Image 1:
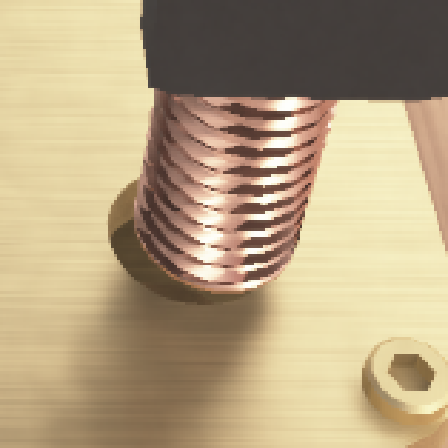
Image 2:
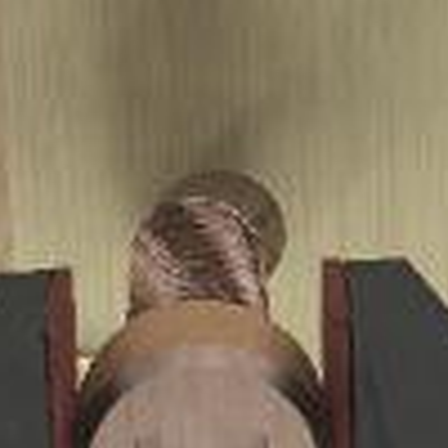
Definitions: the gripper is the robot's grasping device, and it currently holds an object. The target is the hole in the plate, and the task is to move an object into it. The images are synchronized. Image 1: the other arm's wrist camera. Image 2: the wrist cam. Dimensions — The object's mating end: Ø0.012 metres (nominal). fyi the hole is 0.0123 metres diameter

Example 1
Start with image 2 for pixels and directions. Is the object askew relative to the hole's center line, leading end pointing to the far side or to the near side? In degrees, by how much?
0.0°

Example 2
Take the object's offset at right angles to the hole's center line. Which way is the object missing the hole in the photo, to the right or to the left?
It's missing it to the left.

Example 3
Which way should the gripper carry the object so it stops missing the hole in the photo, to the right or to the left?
It should carry it to the right.

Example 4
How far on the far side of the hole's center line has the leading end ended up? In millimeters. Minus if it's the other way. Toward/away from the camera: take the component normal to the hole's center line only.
+0.9

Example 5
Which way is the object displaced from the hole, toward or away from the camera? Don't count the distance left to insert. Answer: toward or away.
away

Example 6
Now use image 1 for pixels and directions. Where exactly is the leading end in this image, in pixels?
[214, 228]

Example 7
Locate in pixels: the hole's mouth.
[191, 234]

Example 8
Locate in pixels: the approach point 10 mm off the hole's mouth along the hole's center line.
[211, 145]

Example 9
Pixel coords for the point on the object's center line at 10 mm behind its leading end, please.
[235, 136]

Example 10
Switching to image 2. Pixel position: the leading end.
[196, 257]

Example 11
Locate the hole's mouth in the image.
[217, 235]

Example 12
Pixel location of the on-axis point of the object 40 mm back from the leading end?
[202, 435]

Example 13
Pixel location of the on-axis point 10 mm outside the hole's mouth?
[219, 272]

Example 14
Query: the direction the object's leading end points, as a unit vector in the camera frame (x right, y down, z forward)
[0.01, -0.28, 0.96]

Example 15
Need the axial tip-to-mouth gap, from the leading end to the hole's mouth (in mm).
3.3 mm

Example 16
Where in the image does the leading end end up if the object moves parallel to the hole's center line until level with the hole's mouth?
[195, 246]

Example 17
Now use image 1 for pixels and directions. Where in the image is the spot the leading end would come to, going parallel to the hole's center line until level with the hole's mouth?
[207, 256]
